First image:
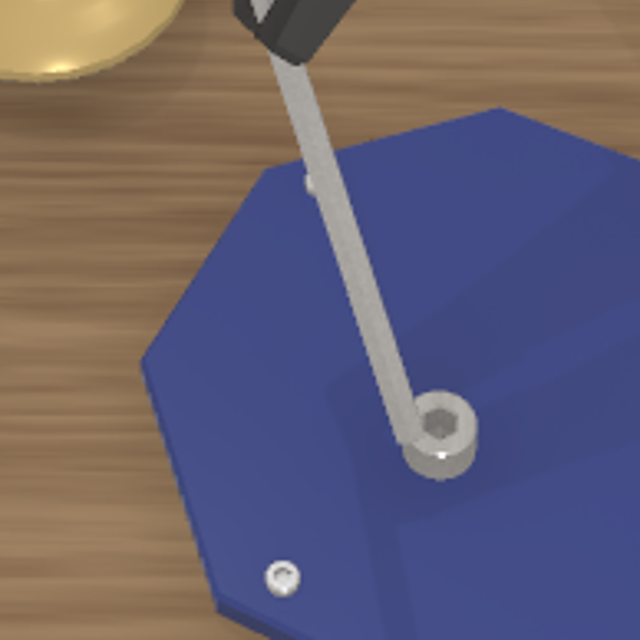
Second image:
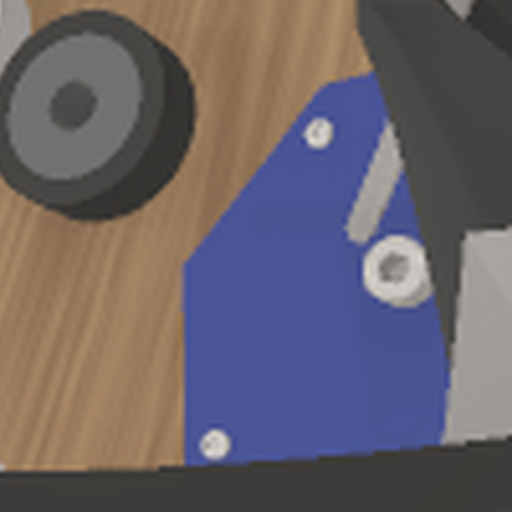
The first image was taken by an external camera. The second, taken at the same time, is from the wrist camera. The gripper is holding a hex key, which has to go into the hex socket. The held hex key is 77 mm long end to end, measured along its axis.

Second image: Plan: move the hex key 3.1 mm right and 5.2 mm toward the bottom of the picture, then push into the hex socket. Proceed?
No. Tilt the hex key's back end 31° left and 7° toward the bottom of the picture, pivoting on its tip. Twist it 13° clockwise, as seen from its back end. Then make that move, and slide it straight in.
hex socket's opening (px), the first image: [439, 421]
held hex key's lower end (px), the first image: [410, 436]
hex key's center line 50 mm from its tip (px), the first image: [296, 87]
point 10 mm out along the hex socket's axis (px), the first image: [441, 378]
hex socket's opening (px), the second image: [393, 267]
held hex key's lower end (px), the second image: [359, 231]
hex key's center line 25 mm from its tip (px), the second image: [392, 152]
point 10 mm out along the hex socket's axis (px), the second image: [368, 252]
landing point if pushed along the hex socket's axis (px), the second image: [369, 237]
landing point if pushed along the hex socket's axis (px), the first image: [410, 453]

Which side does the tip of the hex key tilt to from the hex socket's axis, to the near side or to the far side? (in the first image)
near side

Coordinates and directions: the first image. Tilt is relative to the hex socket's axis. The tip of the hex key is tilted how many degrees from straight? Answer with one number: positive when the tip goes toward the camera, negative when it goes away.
+27°
